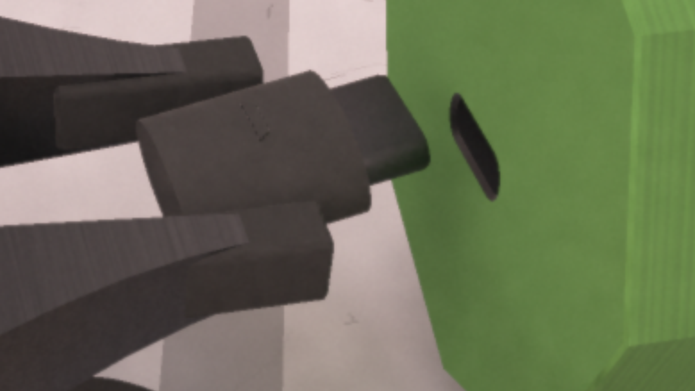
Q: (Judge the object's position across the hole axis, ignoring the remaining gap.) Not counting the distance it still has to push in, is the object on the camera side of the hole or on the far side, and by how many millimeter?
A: On the far side, 3 mm.
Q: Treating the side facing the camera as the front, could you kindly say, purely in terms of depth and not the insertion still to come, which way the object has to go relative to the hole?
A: Toward the front
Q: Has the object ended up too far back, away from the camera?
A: Yes
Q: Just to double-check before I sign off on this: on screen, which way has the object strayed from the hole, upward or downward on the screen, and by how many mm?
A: Upward, 4 mm
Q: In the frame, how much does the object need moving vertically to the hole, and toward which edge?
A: 4 mm, toward the bottom edge
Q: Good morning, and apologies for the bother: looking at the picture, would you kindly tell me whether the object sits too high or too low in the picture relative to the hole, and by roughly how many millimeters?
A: Too high, by 4 mm
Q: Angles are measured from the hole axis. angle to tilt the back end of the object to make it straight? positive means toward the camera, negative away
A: +2°
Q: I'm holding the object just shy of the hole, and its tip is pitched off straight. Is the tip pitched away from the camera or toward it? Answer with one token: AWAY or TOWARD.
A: TOWARD
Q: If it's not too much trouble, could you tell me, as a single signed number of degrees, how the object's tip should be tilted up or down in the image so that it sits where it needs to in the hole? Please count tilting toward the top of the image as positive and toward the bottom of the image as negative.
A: -9°
